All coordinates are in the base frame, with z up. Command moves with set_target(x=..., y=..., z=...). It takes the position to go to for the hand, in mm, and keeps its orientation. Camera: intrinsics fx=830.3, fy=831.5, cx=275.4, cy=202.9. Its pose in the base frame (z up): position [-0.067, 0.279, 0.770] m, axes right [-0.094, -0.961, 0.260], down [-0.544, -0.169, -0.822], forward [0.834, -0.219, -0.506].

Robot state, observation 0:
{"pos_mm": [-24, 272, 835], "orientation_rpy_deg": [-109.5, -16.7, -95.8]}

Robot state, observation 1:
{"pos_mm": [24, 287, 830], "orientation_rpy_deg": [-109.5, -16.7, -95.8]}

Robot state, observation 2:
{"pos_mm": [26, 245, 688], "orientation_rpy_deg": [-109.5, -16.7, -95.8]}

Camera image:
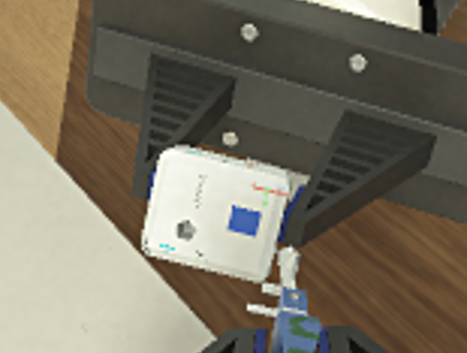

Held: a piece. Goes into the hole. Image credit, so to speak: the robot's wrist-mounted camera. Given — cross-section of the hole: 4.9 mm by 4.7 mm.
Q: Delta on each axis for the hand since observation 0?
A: [50, -27, -147]
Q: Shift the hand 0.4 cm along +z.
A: set_target(x=26, y=245, z=692)
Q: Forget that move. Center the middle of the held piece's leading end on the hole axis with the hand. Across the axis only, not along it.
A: set_target(x=32, y=268, z=686)
